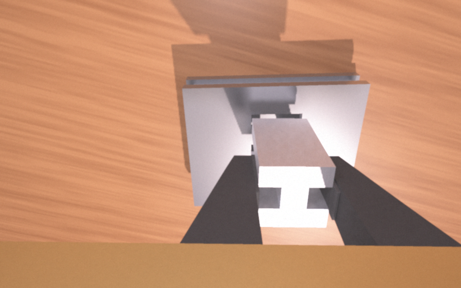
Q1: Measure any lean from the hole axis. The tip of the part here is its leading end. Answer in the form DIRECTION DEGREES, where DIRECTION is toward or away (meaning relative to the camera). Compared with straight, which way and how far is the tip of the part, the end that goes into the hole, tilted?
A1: away 3.7
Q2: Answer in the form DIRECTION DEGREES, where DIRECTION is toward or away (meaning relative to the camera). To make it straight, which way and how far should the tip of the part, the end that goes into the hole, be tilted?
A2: toward 3.7
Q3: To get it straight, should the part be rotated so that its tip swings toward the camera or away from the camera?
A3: Toward the camera
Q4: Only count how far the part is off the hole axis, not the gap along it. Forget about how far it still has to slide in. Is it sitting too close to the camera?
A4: Yes
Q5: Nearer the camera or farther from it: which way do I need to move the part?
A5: Farther from it.
